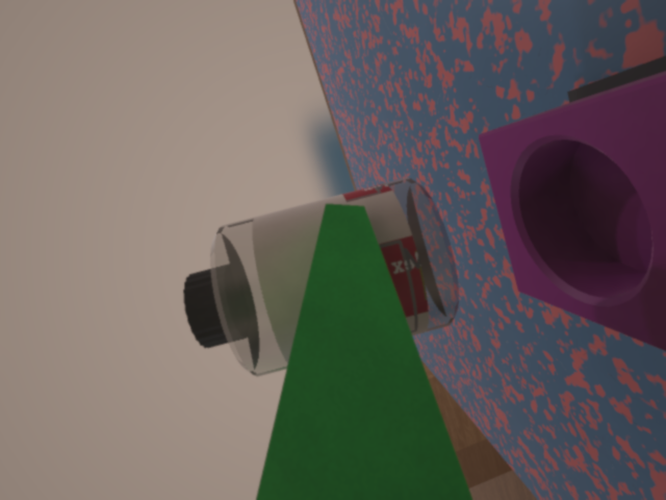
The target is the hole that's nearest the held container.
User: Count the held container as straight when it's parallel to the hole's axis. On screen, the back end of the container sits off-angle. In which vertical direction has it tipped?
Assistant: Up

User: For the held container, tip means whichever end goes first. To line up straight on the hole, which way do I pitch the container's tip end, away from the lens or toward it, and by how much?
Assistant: Away from the lens, 3°

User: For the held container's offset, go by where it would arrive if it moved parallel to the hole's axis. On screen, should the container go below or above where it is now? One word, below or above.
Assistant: below

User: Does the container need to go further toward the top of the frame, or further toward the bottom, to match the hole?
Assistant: Further toward the bottom

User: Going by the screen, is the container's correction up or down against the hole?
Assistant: The correction is down on the screen.

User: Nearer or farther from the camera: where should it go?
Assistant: nearer

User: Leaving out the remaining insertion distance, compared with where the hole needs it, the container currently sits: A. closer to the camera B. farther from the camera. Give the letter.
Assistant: B

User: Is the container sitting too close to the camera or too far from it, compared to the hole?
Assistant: Too far
